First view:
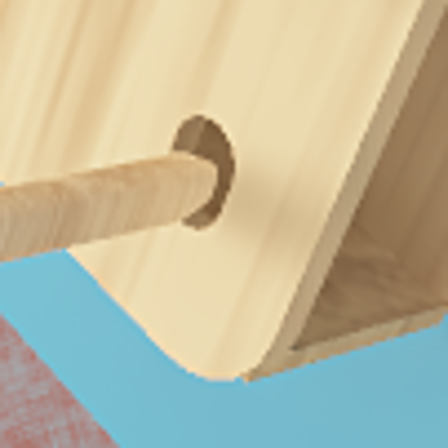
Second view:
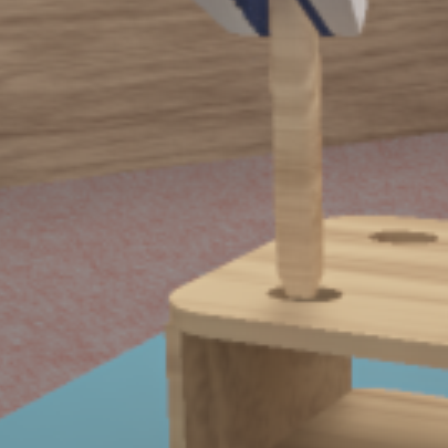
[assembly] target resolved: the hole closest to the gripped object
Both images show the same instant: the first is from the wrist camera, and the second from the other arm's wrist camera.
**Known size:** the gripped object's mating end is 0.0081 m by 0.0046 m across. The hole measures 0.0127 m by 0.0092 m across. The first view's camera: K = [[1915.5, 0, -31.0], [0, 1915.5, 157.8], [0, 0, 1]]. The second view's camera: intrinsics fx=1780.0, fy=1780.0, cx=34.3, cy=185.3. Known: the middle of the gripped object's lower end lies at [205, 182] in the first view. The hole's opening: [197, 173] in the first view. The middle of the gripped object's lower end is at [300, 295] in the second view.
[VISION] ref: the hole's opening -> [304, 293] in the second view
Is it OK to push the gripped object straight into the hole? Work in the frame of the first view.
Yes. It's lined up and straight, so push it straight in.
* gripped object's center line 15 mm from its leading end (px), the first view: [95, 205]
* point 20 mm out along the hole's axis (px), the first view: [48, 204]
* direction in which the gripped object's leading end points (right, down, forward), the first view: [0.80, -0.15, 0.58]
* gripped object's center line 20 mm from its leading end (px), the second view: [297, 175]
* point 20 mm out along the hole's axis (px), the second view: [301, 174]
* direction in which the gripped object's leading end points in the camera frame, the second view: [0.05, 0.98, 0.21]
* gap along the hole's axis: 0 mm
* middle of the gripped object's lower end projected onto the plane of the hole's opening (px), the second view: [300, 296]
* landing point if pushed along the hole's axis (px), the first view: [206, 181]
